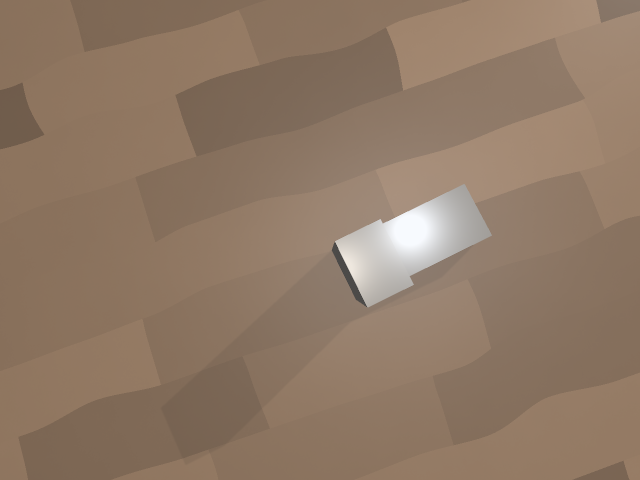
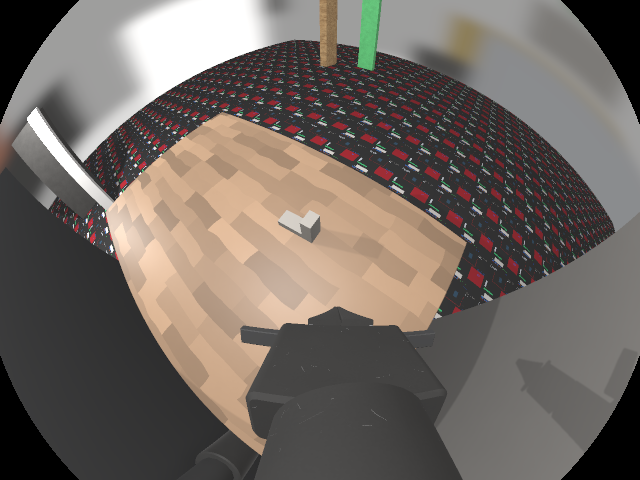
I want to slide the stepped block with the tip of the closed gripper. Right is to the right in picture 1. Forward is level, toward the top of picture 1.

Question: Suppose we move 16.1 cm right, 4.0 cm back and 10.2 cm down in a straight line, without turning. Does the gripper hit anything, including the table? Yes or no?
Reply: No
